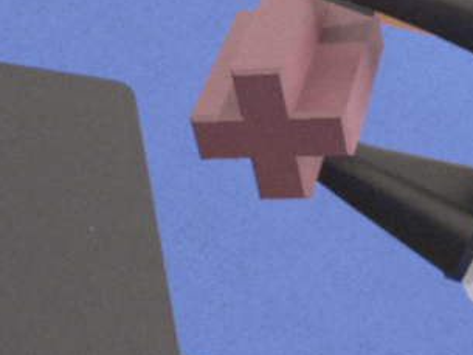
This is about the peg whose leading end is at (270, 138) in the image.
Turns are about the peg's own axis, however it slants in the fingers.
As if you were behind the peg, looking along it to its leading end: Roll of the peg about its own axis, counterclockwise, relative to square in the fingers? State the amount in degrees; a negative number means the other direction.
-28

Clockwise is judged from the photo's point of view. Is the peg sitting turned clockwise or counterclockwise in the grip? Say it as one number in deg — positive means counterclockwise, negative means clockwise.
28

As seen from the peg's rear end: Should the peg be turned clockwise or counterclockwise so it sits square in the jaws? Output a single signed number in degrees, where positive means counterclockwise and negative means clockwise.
28
